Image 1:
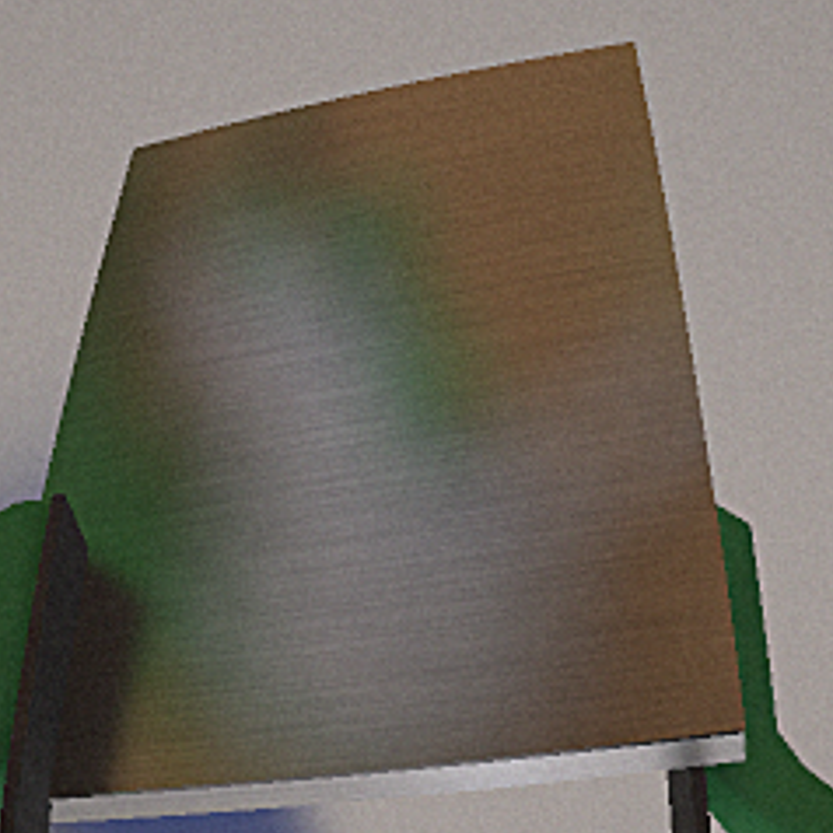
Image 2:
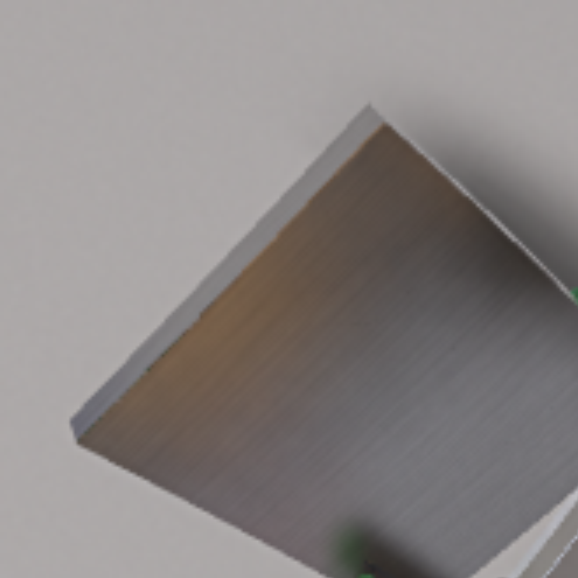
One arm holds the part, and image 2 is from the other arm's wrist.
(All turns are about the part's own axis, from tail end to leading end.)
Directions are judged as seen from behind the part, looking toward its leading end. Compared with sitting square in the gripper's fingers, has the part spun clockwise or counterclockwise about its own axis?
counterclockwise
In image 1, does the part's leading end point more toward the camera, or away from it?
away
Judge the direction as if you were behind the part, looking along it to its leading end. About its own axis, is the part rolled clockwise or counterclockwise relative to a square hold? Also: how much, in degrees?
counterclockwise, 15°
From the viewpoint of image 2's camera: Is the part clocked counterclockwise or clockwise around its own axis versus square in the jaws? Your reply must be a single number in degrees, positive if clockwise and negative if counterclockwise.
15
